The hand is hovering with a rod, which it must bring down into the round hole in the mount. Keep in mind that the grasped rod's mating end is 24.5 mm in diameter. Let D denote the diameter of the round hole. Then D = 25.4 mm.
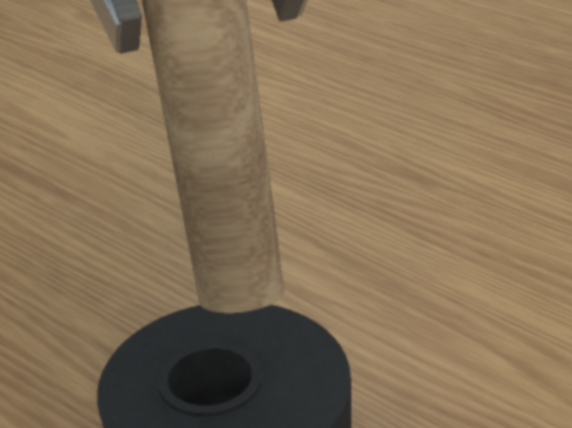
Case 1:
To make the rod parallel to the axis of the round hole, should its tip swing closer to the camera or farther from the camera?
Farther
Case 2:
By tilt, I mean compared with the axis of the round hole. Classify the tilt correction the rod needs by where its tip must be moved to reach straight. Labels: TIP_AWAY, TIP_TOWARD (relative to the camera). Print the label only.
TIP_AWAY
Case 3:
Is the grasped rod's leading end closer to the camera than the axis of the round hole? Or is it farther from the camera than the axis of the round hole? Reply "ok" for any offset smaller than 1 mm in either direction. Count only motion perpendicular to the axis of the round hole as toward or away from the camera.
Farther
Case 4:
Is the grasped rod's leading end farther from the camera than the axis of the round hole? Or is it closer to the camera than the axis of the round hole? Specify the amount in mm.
Farther, 3.0 mm
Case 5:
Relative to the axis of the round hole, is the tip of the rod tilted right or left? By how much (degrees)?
Right, 1°
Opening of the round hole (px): (210, 376)
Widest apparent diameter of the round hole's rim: 85 px
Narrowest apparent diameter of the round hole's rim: 56 px
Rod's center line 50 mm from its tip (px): (212, 109)
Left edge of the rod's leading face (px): (198, 301)
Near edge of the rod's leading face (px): (245, 311)
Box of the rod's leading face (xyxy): [198, 279, 284, 312]
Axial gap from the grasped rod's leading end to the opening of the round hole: 26.2 mm
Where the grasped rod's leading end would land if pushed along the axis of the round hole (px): (250, 364)
